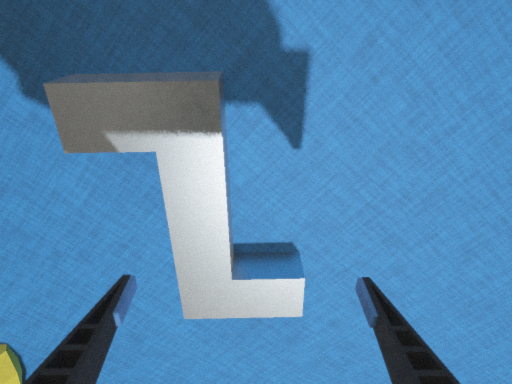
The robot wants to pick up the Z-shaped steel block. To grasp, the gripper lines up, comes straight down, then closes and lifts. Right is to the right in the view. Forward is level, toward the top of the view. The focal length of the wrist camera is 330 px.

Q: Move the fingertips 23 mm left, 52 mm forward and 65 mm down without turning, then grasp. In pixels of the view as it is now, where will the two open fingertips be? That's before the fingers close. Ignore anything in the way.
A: (109, 82) and (279, 86)

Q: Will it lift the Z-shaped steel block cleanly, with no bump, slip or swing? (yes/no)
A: no

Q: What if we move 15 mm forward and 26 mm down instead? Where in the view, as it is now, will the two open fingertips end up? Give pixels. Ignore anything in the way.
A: (150, 201) and (343, 204)

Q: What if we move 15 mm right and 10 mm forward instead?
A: (178, 255) and (406, 258)

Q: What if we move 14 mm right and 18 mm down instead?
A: (187, 247) and (379, 249)

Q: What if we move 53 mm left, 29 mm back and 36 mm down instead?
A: (56, 273) and (213, 275)
